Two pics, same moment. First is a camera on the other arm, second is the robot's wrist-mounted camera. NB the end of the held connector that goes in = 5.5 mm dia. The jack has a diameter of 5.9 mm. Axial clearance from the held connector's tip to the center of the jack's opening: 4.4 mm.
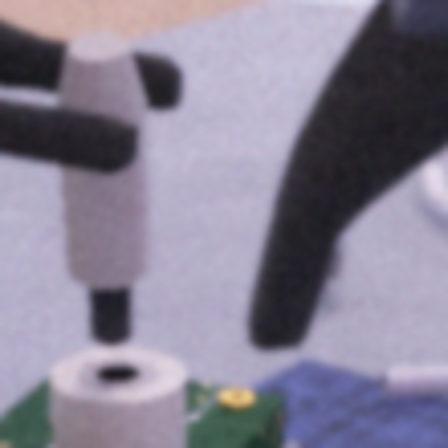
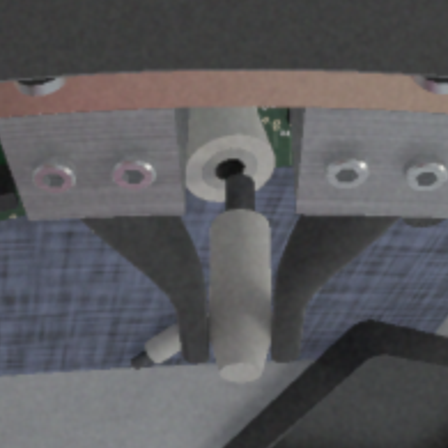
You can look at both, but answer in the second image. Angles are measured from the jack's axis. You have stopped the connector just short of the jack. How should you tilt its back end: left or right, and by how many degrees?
Right, 14°
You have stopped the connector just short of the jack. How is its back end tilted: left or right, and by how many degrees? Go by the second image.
Left, 14°
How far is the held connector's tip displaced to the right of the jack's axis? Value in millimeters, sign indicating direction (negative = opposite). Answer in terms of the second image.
1.1
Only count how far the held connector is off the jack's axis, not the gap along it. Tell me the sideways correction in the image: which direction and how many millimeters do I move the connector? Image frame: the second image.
Left, 1.1 mm
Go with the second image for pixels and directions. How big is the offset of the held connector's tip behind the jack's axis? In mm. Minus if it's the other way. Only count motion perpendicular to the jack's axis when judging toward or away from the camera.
-0.9
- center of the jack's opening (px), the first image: (117, 373)
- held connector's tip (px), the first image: (112, 338)
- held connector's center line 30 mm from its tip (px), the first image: (101, 126)
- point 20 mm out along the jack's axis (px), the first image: (115, 223)
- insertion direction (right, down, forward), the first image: [0.03, 0.88, 0.48]
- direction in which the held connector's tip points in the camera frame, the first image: [0.06, 0.73, 0.68]
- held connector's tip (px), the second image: (239, 180)
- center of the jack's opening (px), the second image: (229, 169)
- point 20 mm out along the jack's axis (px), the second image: (255, 247)
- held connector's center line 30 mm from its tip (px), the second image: (240, 319)
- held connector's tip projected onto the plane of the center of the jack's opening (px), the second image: (234, 164)
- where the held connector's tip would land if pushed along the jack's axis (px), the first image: (112, 370)
